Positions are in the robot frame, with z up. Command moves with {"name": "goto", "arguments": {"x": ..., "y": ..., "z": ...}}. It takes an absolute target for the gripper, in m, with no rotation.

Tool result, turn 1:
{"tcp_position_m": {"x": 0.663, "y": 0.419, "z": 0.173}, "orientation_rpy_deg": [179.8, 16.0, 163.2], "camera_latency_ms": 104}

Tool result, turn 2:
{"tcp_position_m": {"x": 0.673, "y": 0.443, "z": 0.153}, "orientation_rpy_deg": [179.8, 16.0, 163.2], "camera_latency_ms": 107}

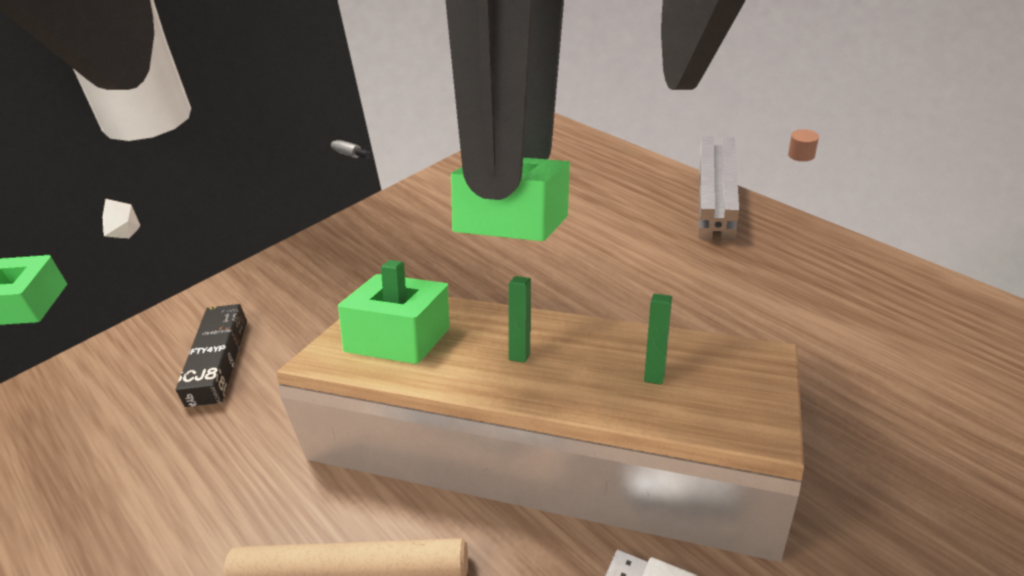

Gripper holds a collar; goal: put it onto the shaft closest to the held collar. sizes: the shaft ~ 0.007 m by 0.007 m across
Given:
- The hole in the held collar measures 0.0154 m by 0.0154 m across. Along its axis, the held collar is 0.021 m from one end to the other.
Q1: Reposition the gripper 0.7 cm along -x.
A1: {"name": "goto", "arguments": {"x": 0.666, "y": 0.443, "z": 0.153}}
